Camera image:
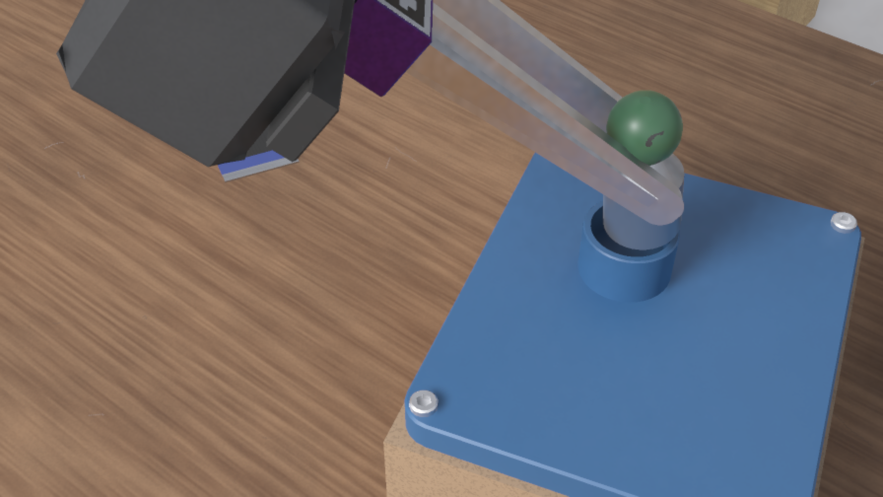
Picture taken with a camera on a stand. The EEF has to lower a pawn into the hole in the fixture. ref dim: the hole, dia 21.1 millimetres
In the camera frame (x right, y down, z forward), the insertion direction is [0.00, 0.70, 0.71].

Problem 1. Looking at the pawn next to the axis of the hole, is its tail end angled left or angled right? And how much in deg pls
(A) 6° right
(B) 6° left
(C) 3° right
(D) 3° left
B

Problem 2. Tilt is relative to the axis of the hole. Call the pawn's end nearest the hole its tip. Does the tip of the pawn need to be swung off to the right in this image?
No.

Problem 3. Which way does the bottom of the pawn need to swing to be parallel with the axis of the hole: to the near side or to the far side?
Near side

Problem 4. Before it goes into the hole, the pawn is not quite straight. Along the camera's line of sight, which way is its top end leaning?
Toward the camera
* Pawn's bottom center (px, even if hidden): (641,221)
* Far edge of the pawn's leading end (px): (646,195)
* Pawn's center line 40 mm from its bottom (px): (645,105)
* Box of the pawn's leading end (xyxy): [605, 195, 678, 249]
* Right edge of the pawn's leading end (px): (678,225)
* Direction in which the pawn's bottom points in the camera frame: [0.12, 0.64, 0.76]
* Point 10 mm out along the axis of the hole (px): (636,199)
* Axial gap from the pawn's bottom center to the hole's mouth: 3.2 mm
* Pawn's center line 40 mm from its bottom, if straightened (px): (665,94)
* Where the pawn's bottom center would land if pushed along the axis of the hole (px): (640,230)
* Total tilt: 9°
